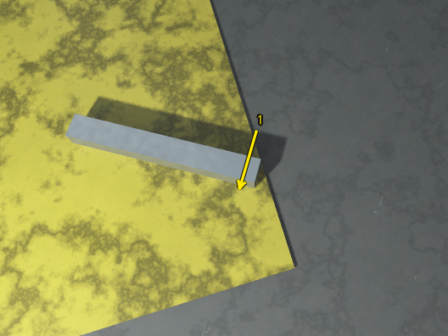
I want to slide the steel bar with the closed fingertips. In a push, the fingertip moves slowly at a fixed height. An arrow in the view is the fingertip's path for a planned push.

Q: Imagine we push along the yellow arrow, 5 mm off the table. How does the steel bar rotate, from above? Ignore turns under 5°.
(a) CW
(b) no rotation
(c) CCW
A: a
